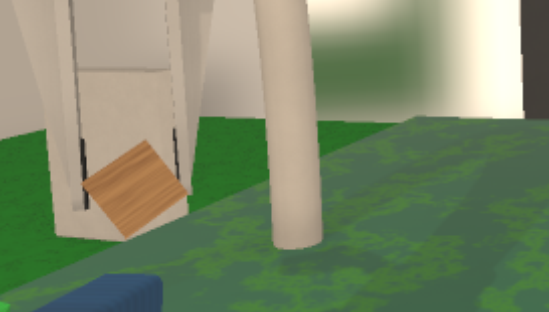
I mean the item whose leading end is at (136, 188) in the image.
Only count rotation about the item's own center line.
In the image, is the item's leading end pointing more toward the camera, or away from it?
toward
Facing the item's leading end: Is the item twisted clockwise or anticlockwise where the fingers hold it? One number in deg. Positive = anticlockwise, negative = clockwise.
31
